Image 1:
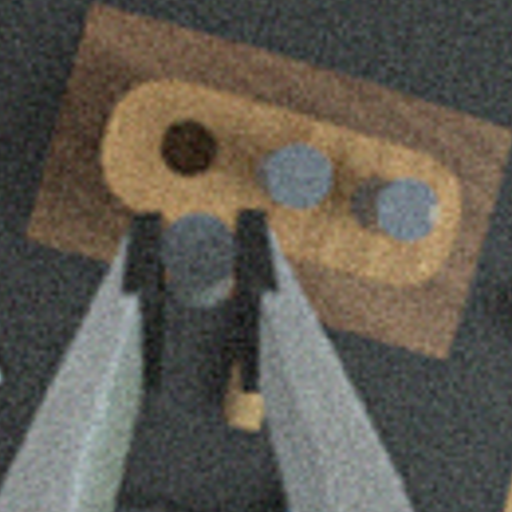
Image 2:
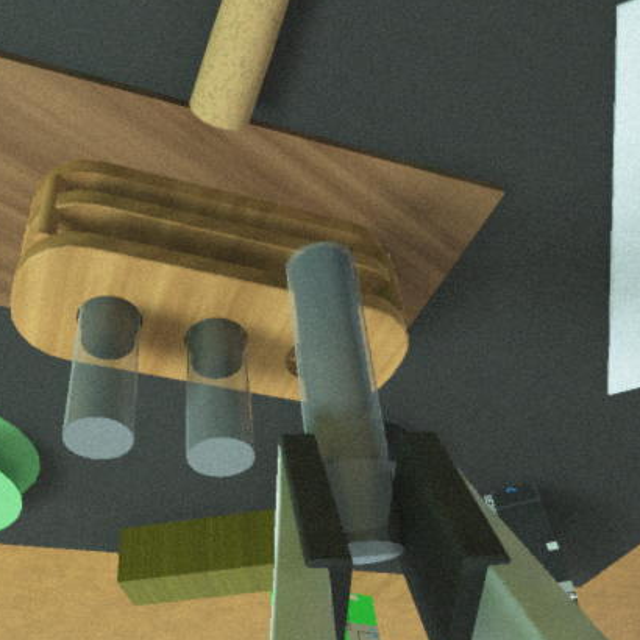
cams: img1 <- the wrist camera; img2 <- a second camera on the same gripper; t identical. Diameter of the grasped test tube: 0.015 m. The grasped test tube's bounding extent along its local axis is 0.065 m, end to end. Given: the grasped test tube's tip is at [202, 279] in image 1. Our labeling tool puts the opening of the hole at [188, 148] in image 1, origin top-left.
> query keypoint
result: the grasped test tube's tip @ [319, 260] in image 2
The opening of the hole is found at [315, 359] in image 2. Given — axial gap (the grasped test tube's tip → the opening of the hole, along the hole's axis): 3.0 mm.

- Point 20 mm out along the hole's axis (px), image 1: [187, 145]
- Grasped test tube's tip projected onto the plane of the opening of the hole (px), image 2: [318, 252]
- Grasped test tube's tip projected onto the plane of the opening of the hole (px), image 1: [202, 278]
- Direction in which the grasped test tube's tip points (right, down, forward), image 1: [0.03, 0.08, 1.00]
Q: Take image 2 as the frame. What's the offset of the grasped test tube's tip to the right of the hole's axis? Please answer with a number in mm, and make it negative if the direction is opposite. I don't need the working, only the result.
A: 5
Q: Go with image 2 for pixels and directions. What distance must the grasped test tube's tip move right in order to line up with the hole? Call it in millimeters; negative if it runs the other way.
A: -5
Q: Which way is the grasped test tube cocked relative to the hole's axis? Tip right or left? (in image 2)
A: Right
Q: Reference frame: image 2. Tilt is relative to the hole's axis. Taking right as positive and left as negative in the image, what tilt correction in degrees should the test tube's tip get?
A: -2°
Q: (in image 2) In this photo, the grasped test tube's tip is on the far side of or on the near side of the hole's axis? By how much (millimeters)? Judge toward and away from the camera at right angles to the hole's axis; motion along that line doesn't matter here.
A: Near side, 35 mm
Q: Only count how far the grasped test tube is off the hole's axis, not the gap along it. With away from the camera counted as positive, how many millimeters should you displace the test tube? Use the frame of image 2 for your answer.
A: 35 mm
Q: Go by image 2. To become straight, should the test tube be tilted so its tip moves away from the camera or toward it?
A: It should be tilted so its tip moves away from the camera.
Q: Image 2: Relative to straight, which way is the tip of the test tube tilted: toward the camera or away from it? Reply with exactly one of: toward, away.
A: toward
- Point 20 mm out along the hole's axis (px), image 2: [325, 419]
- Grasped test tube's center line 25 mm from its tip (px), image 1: [201, 270]
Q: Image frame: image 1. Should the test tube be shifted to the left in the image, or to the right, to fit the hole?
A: It should be shifted to the left.
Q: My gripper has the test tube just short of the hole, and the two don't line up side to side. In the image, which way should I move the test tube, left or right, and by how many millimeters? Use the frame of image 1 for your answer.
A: Left, 4 mm
